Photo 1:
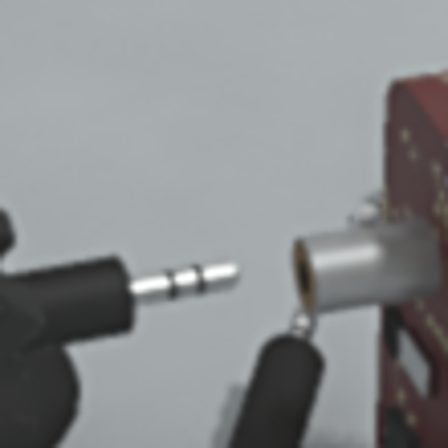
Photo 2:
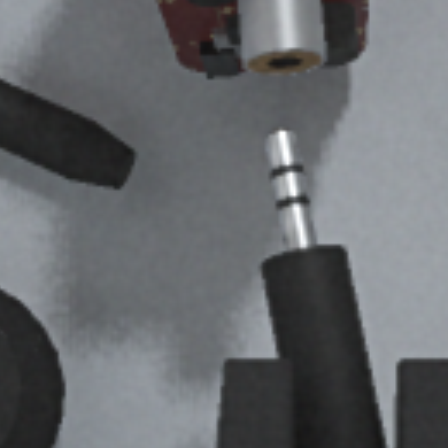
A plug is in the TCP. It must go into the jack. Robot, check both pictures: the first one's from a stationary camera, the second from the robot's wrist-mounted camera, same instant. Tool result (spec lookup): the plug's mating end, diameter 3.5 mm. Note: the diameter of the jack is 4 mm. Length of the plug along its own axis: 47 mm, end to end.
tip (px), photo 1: x=233, y=273
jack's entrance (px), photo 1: x=304, y=276
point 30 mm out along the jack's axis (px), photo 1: x=52, y=318
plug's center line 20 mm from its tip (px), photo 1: x=71, y=303
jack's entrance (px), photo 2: x=284, y=62
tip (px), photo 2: x=279, y=132
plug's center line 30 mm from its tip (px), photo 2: x=332, y=406
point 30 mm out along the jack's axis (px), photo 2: x=309, y=334
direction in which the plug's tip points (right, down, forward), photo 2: [-0.19, -0.91, 0.37]
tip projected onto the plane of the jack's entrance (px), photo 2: x=272, y=60
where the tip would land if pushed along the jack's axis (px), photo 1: x=301, y=262

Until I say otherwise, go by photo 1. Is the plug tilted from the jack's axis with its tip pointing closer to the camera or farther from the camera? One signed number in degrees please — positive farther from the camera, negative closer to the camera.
6

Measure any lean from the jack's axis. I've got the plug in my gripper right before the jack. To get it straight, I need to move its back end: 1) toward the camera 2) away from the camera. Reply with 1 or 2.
2

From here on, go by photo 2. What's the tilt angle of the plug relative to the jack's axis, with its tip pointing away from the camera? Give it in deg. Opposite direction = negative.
3

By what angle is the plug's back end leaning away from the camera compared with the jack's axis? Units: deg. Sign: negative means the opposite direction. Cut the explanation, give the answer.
-3

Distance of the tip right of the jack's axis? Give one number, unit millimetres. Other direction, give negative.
-1.3
